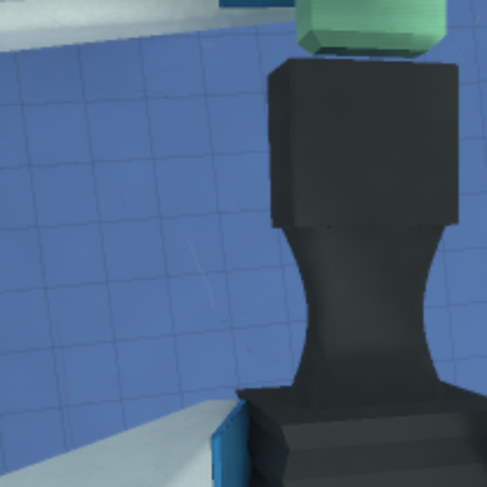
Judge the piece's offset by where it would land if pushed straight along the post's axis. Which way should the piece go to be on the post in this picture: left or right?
right
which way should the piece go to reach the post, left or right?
right
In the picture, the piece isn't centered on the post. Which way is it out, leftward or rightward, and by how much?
Leftward, 1 mm
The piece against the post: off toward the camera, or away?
toward the camera
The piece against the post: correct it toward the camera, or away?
away
